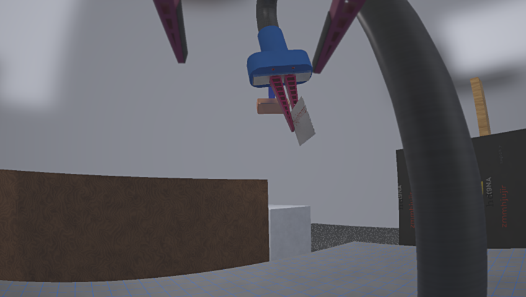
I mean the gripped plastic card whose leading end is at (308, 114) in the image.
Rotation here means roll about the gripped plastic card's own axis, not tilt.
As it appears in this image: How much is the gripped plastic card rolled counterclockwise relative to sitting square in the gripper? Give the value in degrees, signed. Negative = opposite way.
9
